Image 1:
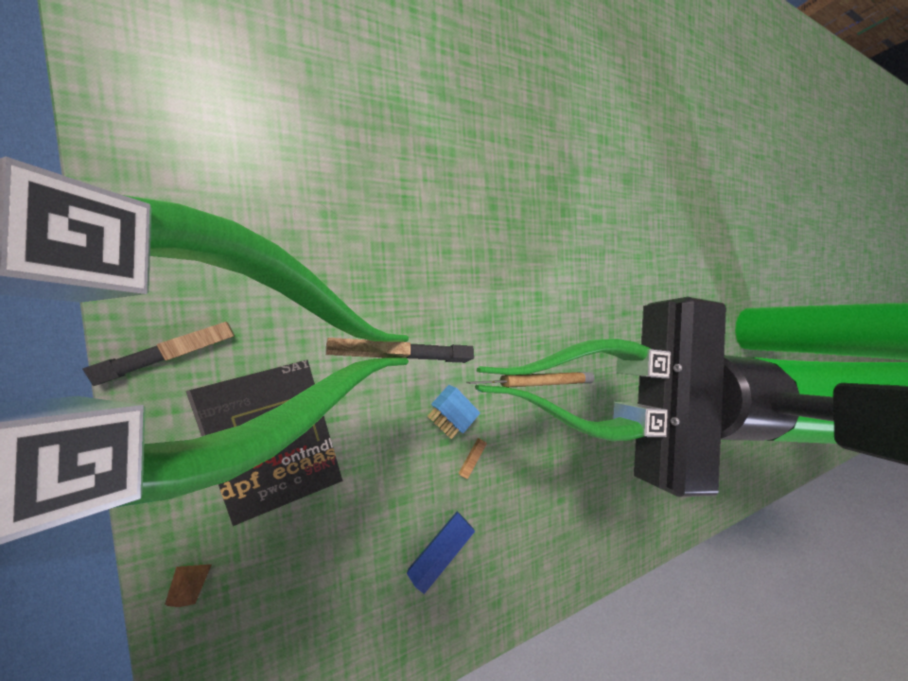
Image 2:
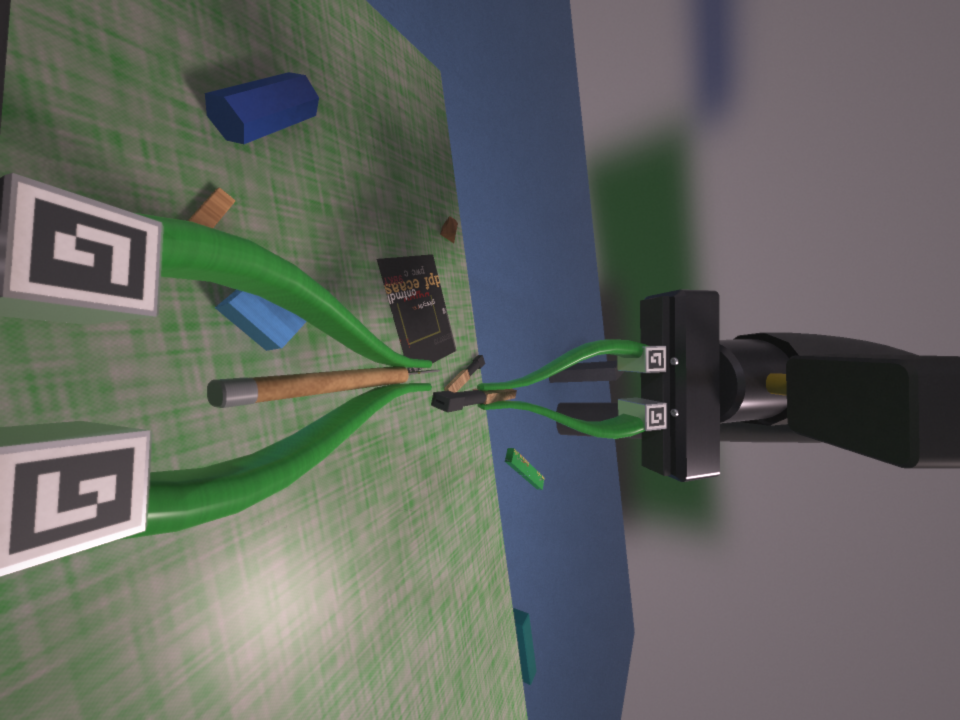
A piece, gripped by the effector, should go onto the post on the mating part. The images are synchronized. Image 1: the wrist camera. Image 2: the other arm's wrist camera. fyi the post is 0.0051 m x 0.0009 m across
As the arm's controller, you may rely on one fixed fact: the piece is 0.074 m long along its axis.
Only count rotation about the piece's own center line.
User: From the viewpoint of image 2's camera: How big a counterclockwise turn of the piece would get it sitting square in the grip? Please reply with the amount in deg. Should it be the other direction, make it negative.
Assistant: 14.2
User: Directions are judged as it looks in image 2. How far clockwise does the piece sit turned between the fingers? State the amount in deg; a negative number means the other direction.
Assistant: 14.2
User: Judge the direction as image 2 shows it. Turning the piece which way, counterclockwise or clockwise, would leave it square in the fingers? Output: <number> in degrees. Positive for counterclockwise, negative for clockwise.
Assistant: 14.2
